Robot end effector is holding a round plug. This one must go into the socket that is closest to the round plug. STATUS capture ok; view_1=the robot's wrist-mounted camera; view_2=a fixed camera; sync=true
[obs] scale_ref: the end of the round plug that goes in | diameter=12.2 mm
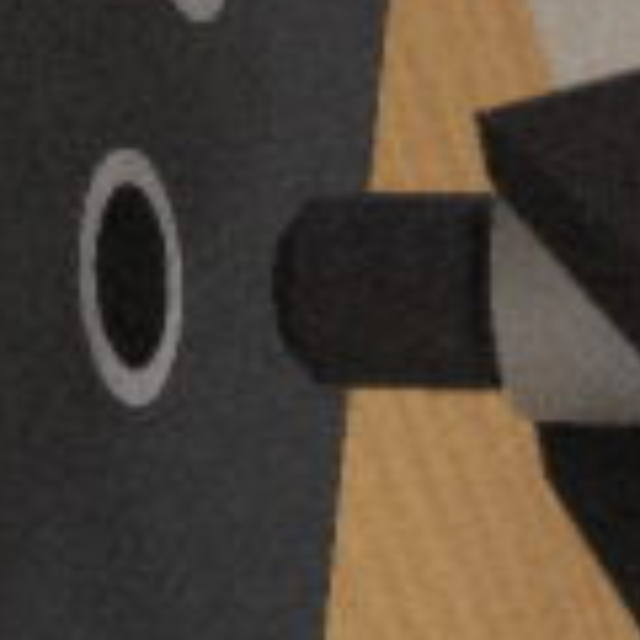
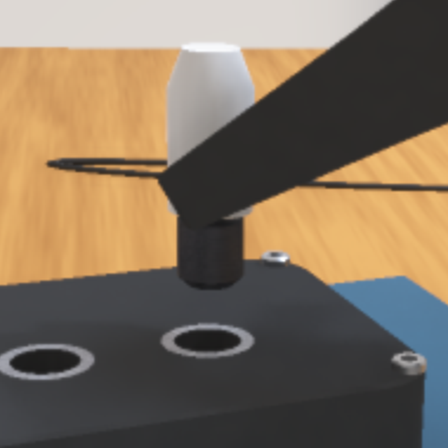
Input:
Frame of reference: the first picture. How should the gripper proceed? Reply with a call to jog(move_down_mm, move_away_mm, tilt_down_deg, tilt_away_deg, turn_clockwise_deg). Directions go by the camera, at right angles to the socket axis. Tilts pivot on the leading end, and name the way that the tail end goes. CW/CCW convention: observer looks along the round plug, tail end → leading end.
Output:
jog(-1.1, -0.3, -1, -1, 0)
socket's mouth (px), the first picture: (132, 275)
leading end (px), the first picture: (294, 290)
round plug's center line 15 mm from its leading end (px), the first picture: (540, 291)
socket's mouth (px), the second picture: (207, 340)
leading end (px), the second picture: (210, 283)
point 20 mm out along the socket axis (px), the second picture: (207, 236)
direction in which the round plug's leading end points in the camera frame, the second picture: [-0.04, 0.94, 0.34]
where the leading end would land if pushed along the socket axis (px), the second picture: (210, 338)
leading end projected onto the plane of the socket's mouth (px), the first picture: (134, 292)
